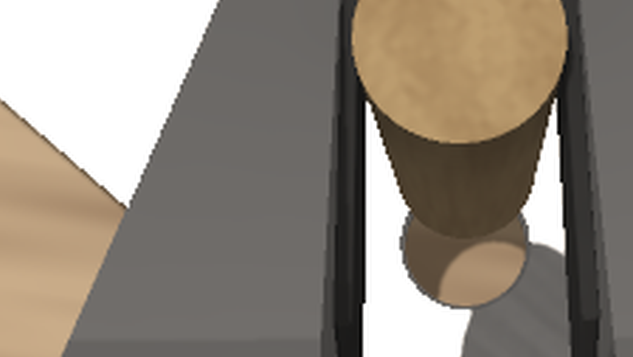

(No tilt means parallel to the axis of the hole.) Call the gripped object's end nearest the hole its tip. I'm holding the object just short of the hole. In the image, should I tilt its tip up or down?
Down
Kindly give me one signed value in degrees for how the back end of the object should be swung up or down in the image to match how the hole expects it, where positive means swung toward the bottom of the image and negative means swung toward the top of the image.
-3°
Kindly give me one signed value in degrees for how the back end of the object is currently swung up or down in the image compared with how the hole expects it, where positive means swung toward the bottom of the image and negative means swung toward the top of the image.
+3°
